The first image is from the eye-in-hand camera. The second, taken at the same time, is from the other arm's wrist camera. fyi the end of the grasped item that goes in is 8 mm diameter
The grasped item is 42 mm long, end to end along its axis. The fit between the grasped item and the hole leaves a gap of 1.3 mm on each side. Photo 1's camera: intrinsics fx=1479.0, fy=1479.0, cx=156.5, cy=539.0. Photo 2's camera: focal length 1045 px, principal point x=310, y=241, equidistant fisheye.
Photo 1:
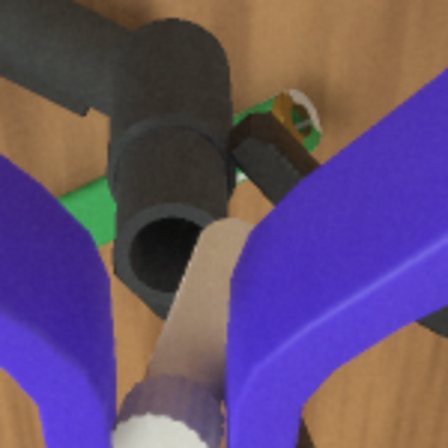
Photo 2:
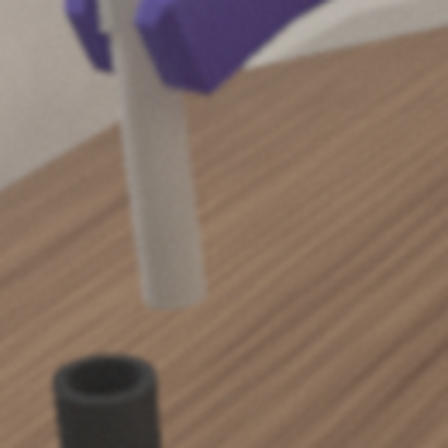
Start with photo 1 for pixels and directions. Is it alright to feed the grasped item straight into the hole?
Not yet. Swing the grasped item's back end 11.3° right and 3.5° to the far side, pivoting on its tip. Shift the grasped item 7.2 mm left and 7.2 mm to the far side. Then push it straight in.
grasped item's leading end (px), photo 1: x=233, y=247
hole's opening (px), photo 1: x=172, y=255
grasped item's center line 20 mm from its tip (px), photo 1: x=201, y=337
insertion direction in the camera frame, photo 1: [0.00, -0.66, 0.75]
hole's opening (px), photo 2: x=104, y=377
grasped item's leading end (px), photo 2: x=176, y=302
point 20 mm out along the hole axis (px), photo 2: x=92, y=236
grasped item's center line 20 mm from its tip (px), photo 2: x=156, y=147
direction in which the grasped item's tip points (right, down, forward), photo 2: [0.10, 0.98, 0.19]
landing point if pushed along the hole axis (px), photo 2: x=179, y=376
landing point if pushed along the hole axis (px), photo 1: x=230, y=200
